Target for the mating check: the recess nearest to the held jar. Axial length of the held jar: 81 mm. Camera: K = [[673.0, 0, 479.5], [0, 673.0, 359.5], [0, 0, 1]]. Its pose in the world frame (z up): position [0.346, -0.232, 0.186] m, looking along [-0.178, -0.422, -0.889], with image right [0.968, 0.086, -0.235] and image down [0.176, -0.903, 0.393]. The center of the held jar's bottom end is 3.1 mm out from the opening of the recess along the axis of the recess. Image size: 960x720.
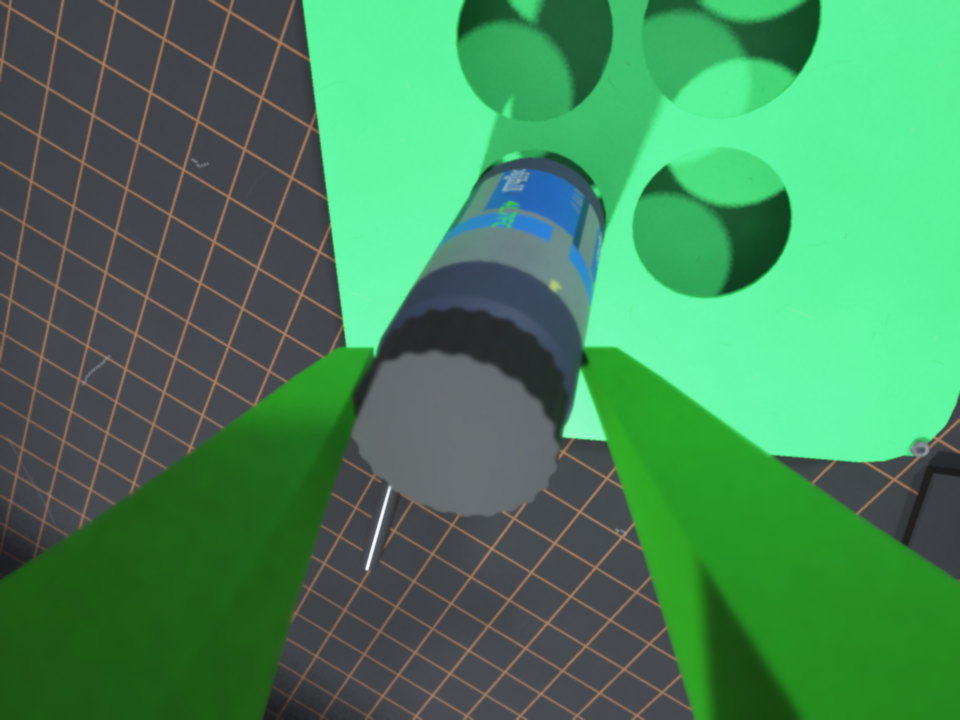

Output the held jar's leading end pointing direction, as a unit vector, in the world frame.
[-0.03, 0.19, -0.98]

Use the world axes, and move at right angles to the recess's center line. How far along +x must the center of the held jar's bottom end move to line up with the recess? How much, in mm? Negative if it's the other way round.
-1

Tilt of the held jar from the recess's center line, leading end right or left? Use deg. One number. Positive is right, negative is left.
-1

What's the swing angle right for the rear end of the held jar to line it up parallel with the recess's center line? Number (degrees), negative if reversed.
-1

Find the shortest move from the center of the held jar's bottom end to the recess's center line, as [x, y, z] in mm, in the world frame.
[-0.6, -0.9, 0.0]

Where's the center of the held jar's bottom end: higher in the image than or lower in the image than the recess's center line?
higher

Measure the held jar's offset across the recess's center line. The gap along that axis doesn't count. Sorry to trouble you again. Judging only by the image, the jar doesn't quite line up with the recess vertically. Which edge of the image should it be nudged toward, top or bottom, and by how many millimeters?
Bottom, 1 mm

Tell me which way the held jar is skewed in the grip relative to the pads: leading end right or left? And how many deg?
13 degrees right

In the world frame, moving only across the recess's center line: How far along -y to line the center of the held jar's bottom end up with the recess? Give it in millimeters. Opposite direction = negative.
1

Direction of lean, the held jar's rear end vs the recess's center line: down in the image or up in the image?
down

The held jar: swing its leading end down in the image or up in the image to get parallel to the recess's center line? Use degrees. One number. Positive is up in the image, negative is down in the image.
-11
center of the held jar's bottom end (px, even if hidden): (534, 223)
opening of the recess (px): (533, 224)
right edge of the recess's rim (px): (606, 227)
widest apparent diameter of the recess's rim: 144 px
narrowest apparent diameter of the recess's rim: 140 px
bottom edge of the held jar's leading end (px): (534, 277)
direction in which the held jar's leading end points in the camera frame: [0.22, -0.56, 0.80]
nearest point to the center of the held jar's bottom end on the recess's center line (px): (531, 226)
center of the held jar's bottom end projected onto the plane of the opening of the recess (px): (536, 220)
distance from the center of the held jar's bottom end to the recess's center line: 1 mm
